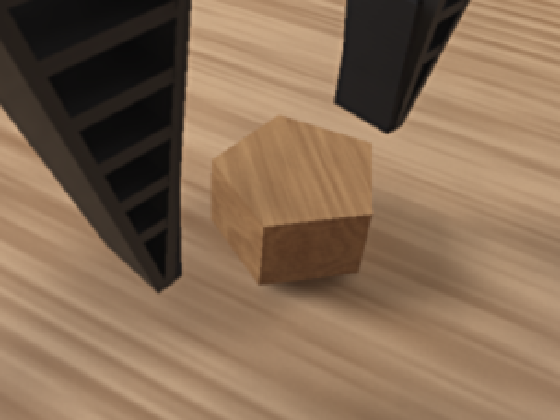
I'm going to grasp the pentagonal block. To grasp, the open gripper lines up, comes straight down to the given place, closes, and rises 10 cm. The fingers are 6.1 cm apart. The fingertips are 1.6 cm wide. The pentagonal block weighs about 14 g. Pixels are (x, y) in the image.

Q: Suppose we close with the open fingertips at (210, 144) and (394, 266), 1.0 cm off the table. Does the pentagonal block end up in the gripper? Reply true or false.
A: true
